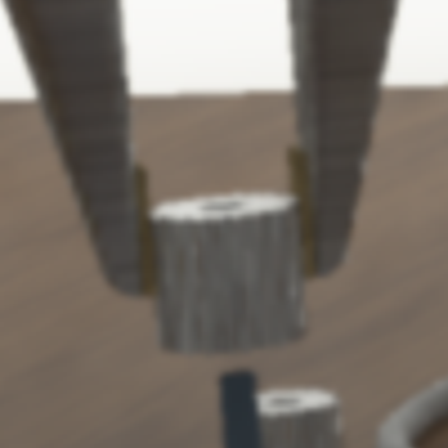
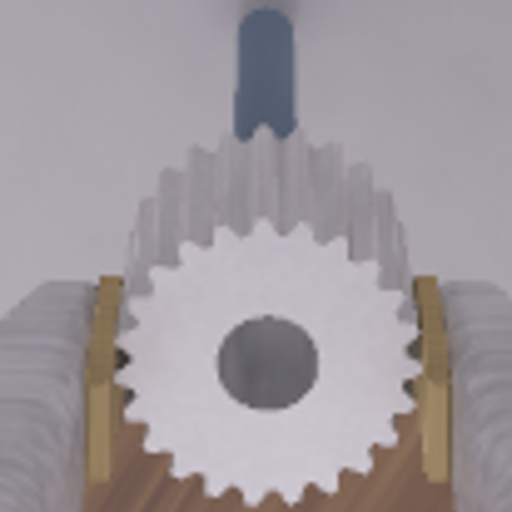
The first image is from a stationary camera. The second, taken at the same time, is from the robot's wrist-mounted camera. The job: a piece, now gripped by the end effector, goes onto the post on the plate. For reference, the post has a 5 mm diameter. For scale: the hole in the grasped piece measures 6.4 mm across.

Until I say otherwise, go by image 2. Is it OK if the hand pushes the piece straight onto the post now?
Yes. It's lined up and straight, so push it straight on.
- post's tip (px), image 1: (237, 373)
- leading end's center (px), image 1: (232, 341)
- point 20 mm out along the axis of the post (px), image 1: (225, 219)
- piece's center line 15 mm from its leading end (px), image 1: (224, 225)
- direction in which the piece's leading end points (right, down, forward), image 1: [0.07, 1.00, 0.06]
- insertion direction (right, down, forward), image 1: [0.07, 1.00, 0.06]
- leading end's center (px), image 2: (268, 256)
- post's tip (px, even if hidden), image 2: (265, 231)
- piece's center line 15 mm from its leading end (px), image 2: (268, 347)
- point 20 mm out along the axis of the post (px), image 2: (264, 350)
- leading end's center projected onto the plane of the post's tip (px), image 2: (268, 234)
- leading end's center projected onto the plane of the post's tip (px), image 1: (235, 373)
